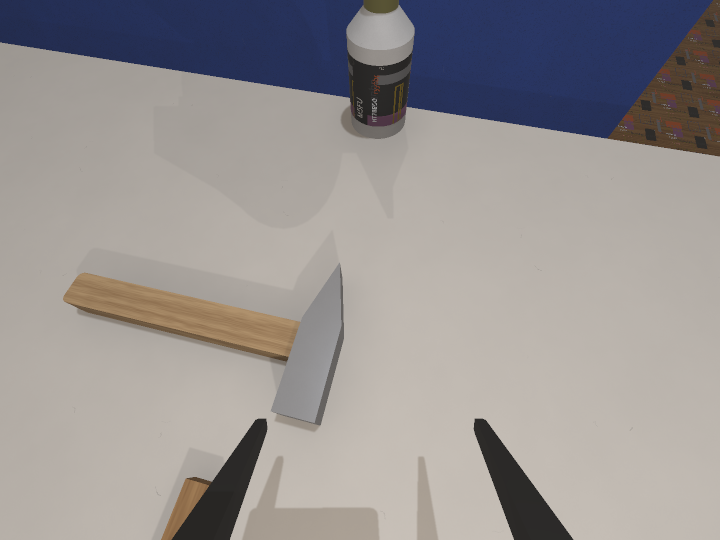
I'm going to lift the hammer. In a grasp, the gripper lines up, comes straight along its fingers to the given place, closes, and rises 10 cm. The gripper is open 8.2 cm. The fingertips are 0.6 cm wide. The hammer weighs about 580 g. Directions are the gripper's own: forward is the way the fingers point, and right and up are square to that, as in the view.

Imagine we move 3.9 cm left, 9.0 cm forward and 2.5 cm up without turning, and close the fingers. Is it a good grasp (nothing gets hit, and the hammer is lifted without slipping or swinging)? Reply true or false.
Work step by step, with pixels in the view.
Open fingertips: [241, 287] and [371, 285]
Their height above the table: 5.5 cm
Way in: clear.
Between the pads: nothing. They close 3.5 cm to the side of it.
Answer: false
